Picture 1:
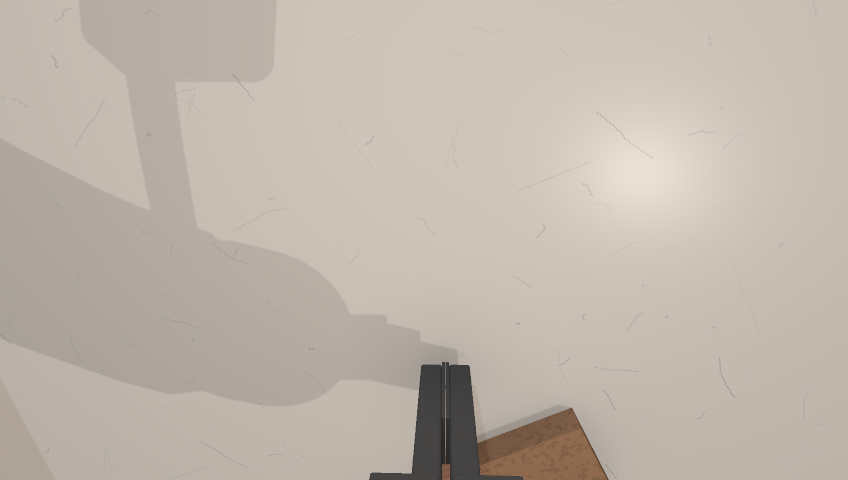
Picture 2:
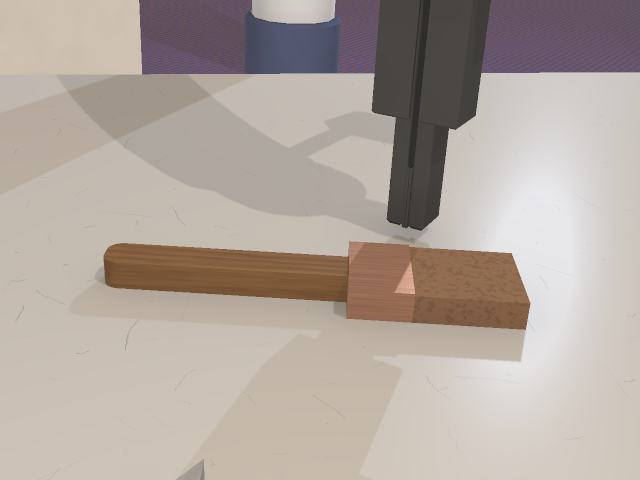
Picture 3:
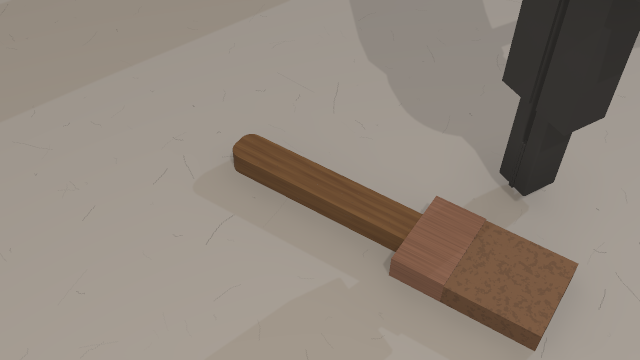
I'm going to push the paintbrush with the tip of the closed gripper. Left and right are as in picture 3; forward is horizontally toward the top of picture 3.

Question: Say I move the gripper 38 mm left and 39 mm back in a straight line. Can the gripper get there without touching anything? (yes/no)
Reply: no
